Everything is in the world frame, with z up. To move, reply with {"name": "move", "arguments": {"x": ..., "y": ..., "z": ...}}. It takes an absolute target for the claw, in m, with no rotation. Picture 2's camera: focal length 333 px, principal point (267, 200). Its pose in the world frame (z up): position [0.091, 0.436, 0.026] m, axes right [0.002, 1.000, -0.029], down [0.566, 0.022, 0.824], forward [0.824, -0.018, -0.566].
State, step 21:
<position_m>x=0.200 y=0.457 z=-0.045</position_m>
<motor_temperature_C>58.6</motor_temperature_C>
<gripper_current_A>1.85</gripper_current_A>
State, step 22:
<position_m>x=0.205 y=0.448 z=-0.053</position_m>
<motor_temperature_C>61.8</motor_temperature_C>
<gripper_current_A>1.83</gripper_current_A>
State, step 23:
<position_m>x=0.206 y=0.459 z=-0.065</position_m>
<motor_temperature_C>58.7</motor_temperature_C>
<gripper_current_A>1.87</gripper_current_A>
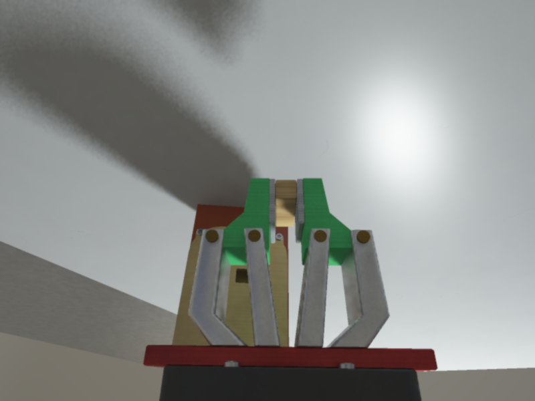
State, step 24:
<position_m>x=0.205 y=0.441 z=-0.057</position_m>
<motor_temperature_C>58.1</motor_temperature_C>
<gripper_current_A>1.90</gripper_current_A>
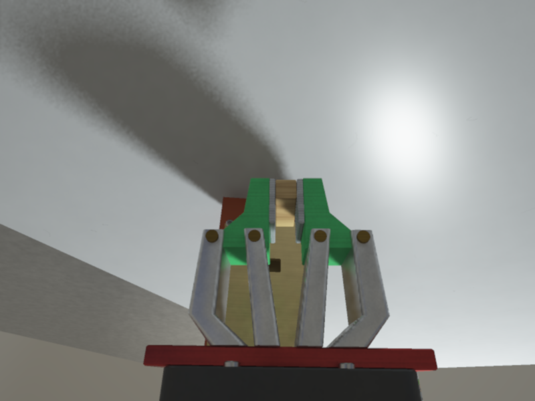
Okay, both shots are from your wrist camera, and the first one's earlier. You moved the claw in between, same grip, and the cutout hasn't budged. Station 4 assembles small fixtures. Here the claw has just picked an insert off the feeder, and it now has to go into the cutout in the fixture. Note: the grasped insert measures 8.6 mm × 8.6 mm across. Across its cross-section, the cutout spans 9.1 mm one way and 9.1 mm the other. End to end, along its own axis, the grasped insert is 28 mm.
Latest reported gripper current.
1.90 A
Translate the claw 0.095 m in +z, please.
{"name": "move", "arguments": {"x": 0.205, "y": 0.441, "z": 0.038}}
